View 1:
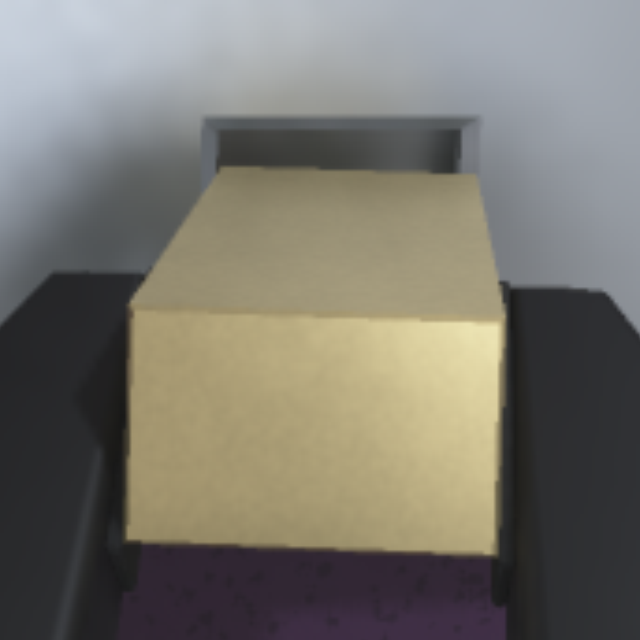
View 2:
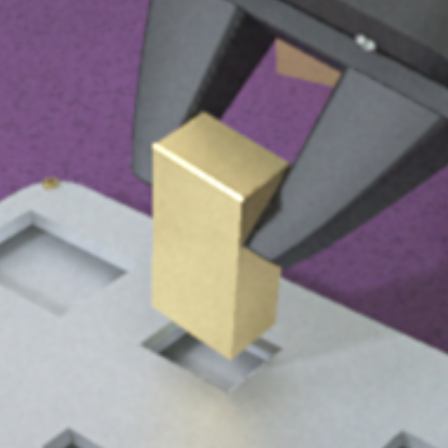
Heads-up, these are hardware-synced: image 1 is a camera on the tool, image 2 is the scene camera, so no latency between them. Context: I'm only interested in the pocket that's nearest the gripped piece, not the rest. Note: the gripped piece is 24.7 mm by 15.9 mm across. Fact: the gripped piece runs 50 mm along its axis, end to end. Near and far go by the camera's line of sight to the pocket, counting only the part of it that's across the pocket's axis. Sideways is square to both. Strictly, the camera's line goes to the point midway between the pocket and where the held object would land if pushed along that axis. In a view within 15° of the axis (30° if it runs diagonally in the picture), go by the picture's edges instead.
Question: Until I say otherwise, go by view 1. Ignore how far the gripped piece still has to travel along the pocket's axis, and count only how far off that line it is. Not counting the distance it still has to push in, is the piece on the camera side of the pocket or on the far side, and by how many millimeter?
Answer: On the far side, 1.1 mm.
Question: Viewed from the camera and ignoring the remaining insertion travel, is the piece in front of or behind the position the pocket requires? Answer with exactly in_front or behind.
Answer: behind
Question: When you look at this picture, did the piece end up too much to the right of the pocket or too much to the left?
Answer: left
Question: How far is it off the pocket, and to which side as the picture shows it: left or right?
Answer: 1.1 mm to the left
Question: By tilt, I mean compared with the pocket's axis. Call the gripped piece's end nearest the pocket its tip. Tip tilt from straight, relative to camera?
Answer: 7° away from the camera.
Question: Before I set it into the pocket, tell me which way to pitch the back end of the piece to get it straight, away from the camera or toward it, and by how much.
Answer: Away from the camera by 7°
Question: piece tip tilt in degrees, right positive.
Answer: 8
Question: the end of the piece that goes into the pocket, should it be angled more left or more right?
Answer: left
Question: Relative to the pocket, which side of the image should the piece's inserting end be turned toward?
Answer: Left
